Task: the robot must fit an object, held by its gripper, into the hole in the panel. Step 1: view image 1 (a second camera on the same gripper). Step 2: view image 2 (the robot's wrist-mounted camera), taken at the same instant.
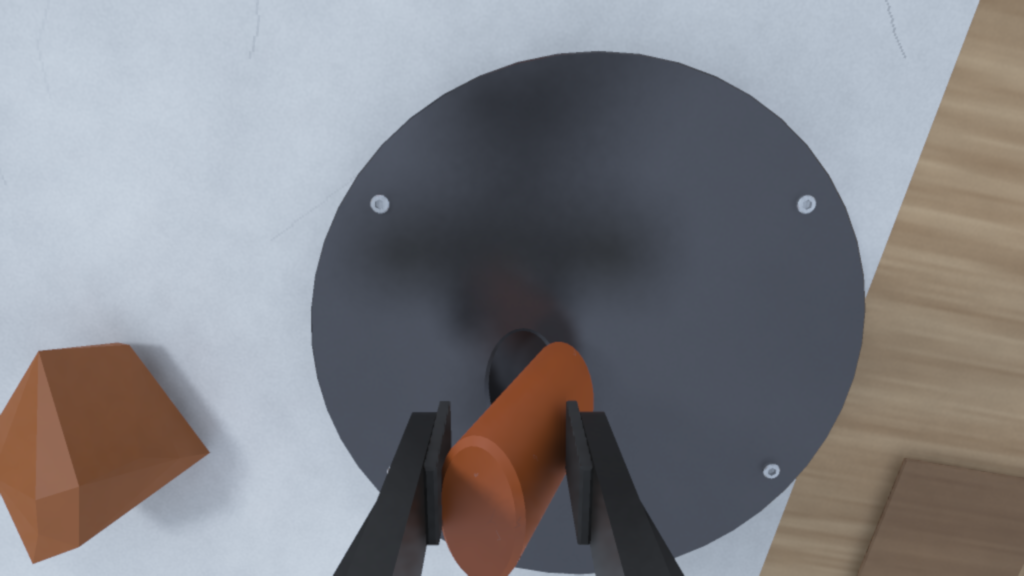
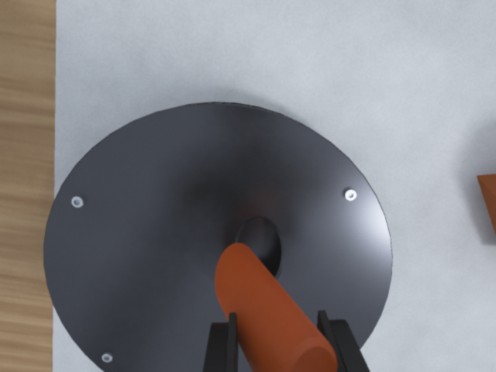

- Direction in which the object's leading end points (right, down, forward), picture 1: [0.35, -0.26, 0.90]
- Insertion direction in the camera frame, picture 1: [-0.01, -0.28, 0.96]

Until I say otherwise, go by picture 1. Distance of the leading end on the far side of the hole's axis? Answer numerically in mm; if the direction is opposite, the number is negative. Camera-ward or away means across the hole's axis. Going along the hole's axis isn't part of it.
-2
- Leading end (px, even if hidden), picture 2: (235, 278)

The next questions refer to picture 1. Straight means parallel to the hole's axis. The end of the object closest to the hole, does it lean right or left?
It leans right.
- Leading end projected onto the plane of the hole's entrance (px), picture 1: (557, 377)
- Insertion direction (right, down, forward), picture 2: [-0.01, -0.29, 0.96]
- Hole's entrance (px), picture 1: (522, 387)
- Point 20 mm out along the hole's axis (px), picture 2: (261, 286)
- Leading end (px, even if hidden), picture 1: (561, 397)
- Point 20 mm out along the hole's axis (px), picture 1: (525, 427)

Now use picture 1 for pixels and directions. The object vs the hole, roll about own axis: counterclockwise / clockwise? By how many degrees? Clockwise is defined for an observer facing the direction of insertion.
0 deg

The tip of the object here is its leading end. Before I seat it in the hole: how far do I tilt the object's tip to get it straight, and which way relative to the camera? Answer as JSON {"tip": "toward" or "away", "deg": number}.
{"tip": "toward", "deg": 3}

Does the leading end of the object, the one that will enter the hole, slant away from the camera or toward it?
away
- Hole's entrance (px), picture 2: (259, 254)
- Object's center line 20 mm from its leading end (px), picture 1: (532, 438)
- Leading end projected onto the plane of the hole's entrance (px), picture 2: (236, 261)
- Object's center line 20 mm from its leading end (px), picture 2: (259, 314)

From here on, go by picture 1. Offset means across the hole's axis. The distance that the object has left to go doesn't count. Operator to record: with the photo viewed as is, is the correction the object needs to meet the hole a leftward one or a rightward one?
Leftward
